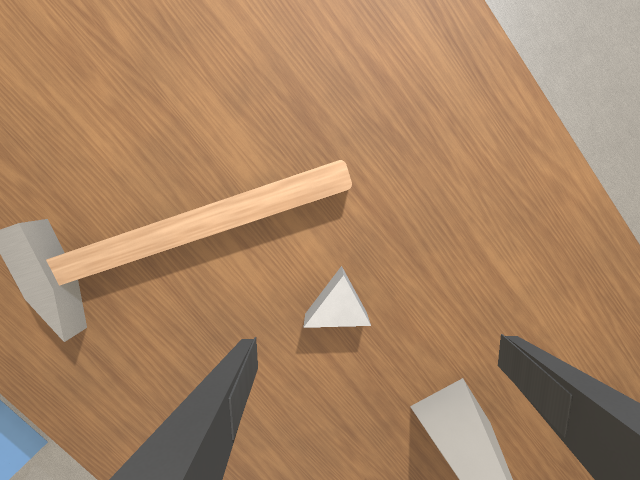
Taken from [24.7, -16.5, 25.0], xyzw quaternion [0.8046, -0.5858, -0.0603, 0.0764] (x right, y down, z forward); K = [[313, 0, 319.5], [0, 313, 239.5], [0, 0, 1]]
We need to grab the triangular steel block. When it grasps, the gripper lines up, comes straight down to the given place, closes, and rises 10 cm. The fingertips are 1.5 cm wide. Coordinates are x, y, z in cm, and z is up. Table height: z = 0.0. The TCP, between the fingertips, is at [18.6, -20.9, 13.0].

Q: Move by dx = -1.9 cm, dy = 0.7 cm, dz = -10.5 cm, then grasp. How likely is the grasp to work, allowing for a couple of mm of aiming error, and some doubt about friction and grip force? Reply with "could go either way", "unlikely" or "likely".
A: could go either way

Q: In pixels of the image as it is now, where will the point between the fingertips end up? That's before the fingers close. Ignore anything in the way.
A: [336, 295]

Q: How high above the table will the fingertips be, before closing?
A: 2.5 cm
